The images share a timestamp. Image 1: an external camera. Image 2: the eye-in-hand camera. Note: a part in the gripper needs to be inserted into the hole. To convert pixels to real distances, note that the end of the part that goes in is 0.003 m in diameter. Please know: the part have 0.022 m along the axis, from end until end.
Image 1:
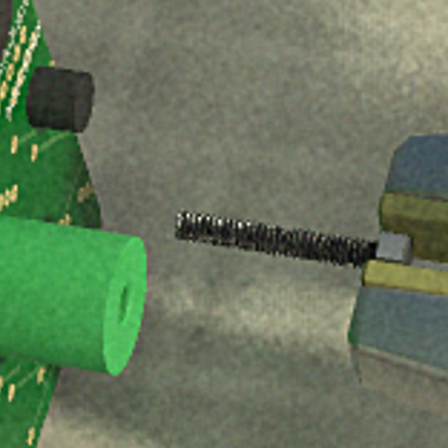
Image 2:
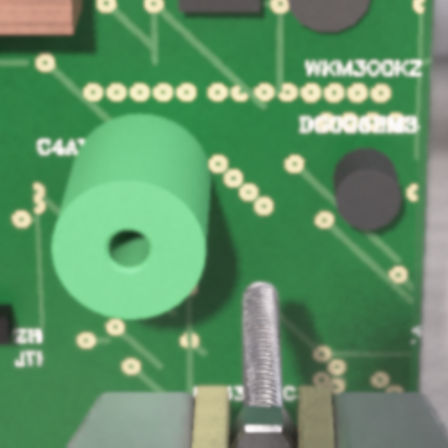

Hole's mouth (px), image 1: [125, 305]
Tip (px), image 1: [178, 224]
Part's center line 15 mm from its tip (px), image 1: [334, 249]
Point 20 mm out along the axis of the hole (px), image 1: [339, 340]
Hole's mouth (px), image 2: [128, 250]
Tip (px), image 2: [260, 297]
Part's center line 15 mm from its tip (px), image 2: [262, 399]
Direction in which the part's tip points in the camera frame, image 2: [-0.01, -0.33, 0.94]
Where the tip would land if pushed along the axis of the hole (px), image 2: [260, 287]
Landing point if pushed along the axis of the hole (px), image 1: [162, 222]
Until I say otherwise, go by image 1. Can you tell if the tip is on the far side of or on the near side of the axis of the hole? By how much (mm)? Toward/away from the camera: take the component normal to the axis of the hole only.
8.1 mm to the far side
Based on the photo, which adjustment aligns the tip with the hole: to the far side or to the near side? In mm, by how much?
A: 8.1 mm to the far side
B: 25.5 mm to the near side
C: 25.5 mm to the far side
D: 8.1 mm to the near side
D
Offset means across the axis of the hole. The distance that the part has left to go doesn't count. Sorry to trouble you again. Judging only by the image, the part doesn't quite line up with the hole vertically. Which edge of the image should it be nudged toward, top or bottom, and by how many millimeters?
Bottom, 8.1 mm
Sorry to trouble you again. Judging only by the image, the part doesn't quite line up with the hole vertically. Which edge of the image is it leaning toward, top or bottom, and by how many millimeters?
Top, 8.1 mm
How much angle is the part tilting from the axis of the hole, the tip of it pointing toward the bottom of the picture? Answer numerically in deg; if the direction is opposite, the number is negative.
0
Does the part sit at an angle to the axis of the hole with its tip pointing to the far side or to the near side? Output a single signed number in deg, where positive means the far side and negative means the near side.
-1
